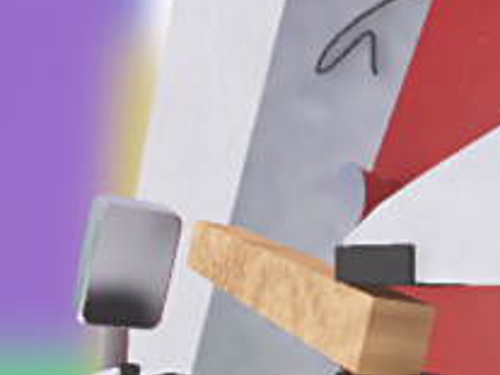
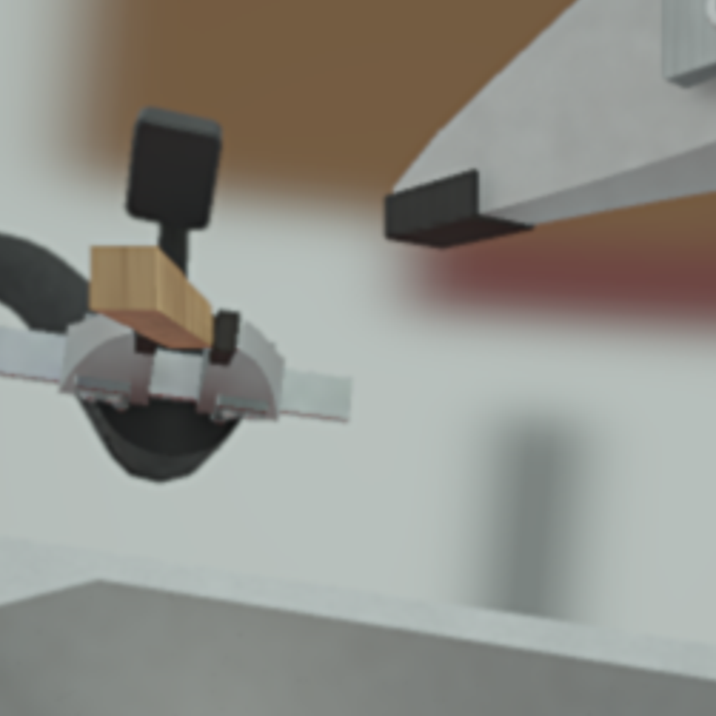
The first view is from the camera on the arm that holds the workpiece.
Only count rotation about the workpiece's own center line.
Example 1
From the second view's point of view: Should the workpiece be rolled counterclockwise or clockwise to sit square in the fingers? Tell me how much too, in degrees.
clockwise, 9 degrees
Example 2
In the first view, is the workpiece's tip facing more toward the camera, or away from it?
away
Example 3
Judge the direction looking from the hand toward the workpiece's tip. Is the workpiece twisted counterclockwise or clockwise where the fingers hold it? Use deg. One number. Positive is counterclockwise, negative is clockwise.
-9
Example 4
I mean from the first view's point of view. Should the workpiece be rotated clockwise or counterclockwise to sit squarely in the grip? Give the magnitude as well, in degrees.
counterclockwise, 9 degrees
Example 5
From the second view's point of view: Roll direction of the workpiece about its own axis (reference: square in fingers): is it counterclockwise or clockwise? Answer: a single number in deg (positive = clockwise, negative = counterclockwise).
-9
